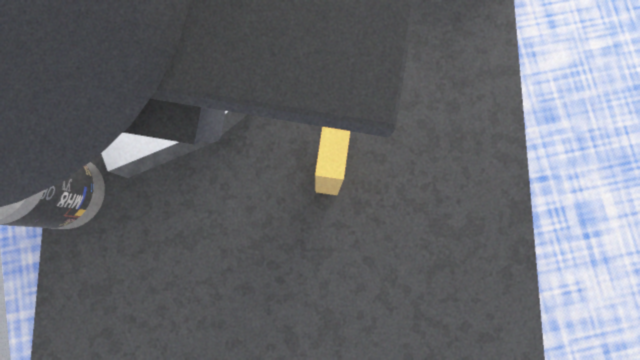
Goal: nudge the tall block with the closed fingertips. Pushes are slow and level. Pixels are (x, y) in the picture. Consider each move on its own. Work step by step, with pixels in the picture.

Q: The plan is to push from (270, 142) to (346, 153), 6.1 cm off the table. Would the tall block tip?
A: Center of mass: (331, 159)
The push is 6.1 cm up, and the edge of the base is 0.7 cm past the center of mass.
Tipping takes table friction over about 0.1, and most tables have more.
Answer: Yes.

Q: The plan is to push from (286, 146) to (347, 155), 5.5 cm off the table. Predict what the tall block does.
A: Center of mass: (331, 159)
The push is 5.5 cm up, and the edge of the base is 0.7 cm past the center of mass.
Tipping takes table friction over about 0.1, and most tables have more.
Answer: It starts to tip over.
